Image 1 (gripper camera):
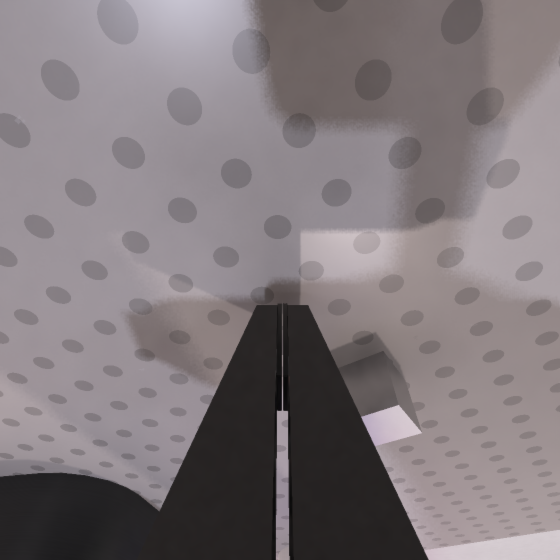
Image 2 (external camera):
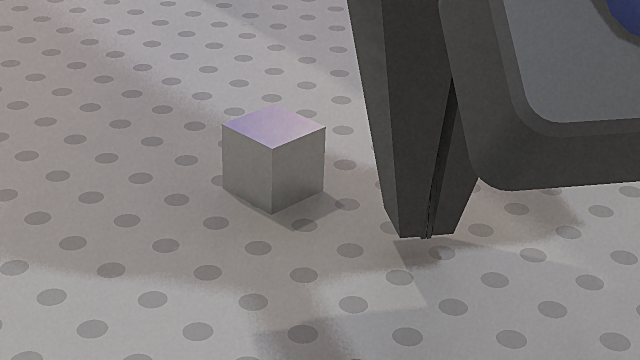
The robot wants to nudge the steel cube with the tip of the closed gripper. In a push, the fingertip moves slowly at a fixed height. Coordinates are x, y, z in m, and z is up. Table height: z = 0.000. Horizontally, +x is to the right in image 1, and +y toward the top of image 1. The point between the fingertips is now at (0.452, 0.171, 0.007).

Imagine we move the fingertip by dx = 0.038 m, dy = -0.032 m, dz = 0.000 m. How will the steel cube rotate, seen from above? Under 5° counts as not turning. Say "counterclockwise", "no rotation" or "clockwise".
clockwise
